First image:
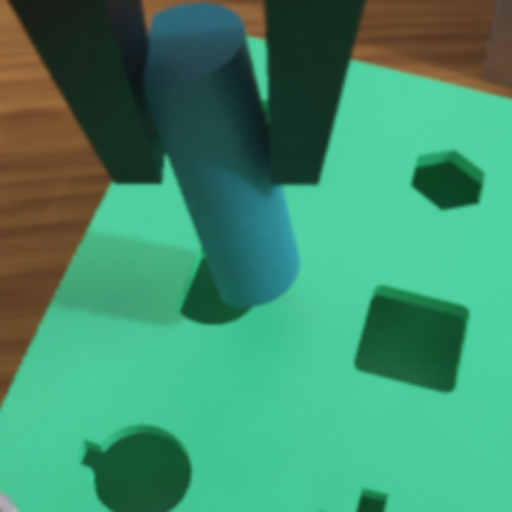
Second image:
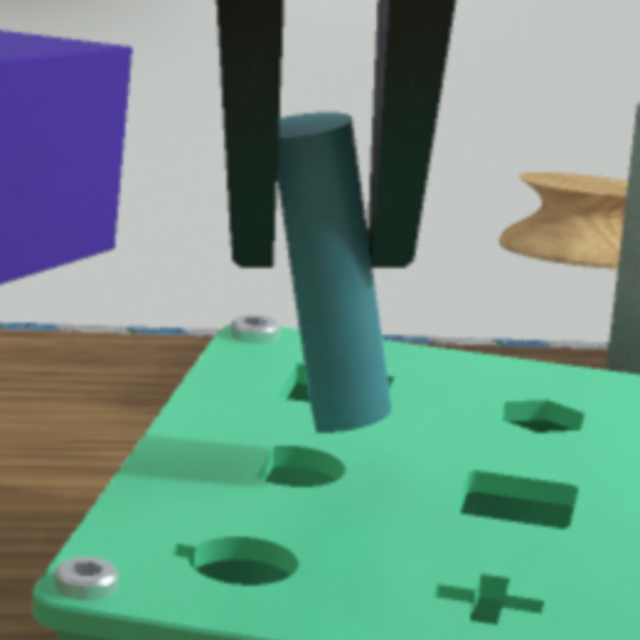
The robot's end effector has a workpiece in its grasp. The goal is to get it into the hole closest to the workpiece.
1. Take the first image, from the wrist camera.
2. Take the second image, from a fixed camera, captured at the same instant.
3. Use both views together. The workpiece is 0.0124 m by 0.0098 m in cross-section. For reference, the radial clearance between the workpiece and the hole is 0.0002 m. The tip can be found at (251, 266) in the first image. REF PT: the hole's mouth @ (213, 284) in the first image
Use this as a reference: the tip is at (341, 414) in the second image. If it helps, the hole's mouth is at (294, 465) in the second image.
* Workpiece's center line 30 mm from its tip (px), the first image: (196, 91)
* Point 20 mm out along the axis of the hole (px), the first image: (209, 194)
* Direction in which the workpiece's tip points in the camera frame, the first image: [0.16, 0.64, 0.75]
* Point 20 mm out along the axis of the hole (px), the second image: (305, 314)
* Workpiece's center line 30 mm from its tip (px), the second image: (308, 178)
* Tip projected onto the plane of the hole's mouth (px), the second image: (337, 473)
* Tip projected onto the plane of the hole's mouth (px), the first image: (251, 297)

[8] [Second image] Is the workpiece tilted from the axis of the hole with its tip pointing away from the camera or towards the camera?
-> Towards

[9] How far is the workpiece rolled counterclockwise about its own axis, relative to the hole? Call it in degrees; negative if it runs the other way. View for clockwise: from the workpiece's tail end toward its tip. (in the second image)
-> 16

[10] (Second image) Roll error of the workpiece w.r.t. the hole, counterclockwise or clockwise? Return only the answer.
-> Counterclockwise

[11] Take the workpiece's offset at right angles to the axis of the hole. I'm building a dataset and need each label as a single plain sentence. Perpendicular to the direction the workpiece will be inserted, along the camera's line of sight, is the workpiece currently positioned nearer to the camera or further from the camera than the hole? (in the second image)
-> It is positioned nearer to the camera.

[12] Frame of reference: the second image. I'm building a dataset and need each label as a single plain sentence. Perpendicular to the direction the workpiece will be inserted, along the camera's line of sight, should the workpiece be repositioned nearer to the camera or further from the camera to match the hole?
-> It should be repositioned further from the camera.

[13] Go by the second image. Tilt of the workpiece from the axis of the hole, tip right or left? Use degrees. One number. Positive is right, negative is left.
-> 12

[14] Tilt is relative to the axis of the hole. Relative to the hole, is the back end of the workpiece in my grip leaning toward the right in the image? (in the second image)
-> No

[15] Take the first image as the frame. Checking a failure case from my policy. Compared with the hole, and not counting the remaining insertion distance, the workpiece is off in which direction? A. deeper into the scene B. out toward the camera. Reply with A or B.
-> B
